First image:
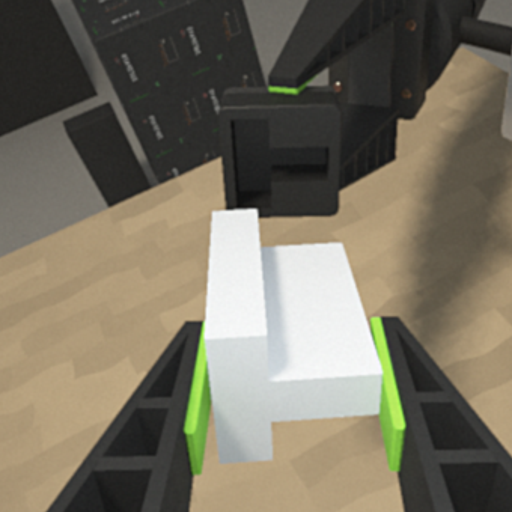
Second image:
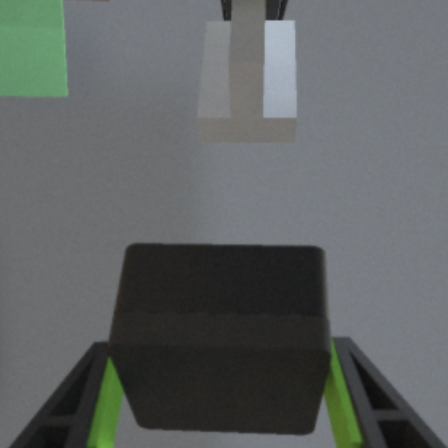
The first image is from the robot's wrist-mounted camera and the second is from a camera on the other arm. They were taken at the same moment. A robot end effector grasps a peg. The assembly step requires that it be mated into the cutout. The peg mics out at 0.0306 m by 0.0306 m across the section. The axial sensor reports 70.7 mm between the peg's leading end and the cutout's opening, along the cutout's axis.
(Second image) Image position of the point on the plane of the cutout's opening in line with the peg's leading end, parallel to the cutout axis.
(238, 300)
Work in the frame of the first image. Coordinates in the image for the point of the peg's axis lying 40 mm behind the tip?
(293, 371)
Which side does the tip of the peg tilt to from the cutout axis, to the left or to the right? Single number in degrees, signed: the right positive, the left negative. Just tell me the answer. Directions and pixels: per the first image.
-3.9
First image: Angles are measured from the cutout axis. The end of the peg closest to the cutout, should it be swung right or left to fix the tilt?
It should be swung right.
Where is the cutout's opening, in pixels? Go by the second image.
(227, 300)
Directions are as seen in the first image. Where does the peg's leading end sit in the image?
(279, 263)
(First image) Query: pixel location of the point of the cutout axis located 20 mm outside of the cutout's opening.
(281, 188)
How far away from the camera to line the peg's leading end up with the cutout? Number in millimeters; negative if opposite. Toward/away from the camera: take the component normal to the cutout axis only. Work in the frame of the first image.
3
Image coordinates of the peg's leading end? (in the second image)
(246, 105)
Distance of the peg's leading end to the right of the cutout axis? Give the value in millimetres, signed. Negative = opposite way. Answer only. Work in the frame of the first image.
0
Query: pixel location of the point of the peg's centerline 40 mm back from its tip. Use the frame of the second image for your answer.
(249, 21)
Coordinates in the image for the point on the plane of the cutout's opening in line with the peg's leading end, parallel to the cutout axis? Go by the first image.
(280, 158)
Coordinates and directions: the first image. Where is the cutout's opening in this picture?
(281, 165)
